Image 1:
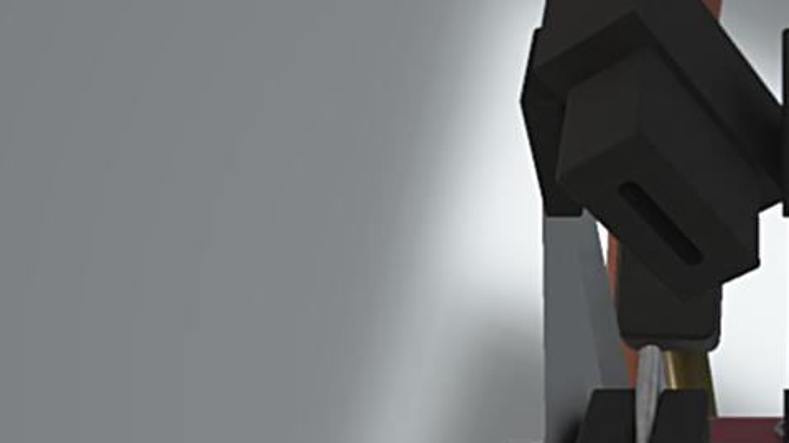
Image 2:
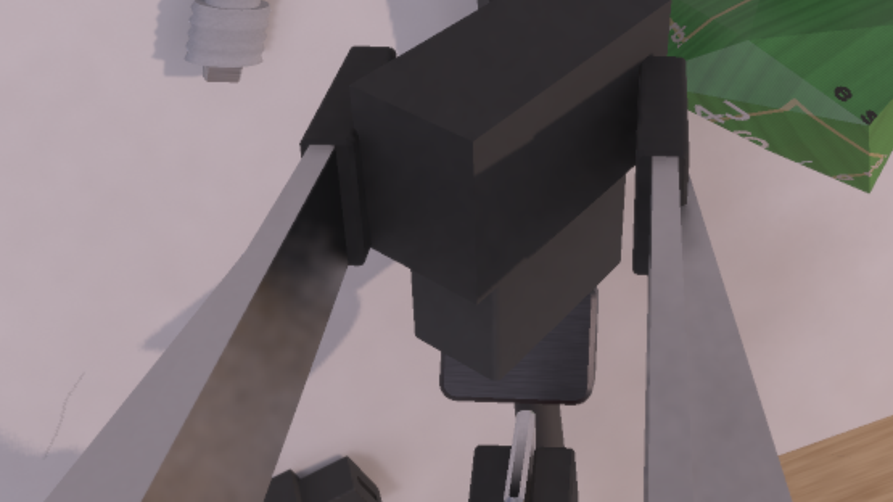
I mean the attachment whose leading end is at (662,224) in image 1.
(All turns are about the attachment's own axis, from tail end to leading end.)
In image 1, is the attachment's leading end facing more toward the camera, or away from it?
Toward
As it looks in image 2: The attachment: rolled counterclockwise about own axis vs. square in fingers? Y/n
No
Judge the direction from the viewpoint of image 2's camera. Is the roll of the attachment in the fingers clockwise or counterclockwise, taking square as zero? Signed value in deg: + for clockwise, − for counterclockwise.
32
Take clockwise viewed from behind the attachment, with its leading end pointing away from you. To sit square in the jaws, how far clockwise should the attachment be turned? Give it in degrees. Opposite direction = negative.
-32
